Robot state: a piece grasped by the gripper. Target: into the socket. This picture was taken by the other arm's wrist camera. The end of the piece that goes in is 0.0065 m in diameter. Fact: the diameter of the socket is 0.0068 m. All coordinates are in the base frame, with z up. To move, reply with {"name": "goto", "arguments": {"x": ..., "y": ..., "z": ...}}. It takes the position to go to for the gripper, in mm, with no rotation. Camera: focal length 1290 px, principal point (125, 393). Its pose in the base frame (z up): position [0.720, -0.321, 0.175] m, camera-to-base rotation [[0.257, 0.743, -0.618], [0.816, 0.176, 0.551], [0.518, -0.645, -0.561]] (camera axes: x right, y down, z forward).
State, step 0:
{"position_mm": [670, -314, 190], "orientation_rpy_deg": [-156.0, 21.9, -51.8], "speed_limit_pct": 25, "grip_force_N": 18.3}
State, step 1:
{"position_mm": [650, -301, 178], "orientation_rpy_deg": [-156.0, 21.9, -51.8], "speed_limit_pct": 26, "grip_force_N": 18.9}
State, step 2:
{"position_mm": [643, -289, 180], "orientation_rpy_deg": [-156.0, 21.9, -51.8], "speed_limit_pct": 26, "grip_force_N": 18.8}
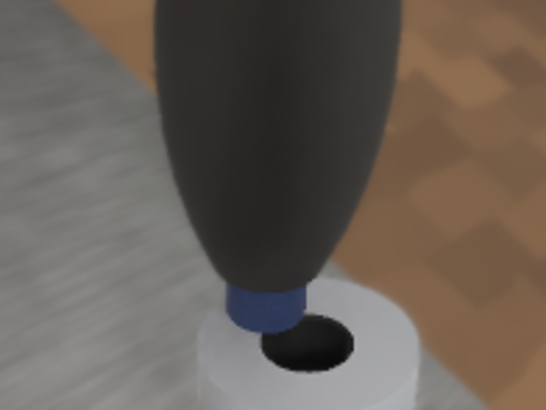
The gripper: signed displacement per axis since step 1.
[-7, 12, 2]
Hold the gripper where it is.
{"name": "goto", "arguments": {"x": 643, "y": -289, "z": 180}}
